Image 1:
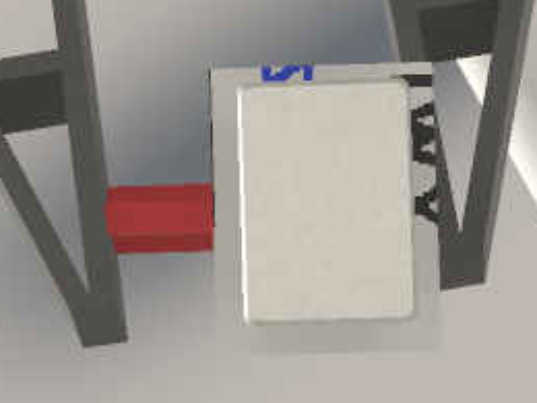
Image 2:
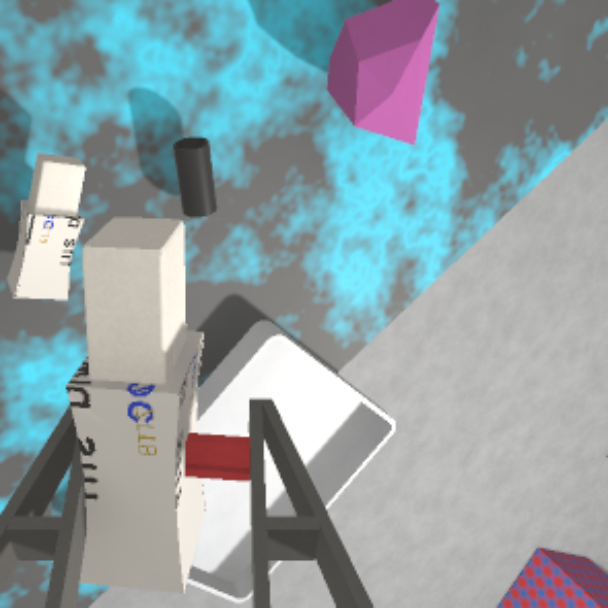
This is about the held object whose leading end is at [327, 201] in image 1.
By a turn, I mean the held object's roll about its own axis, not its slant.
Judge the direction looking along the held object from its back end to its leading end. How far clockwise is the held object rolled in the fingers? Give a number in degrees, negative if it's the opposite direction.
-8
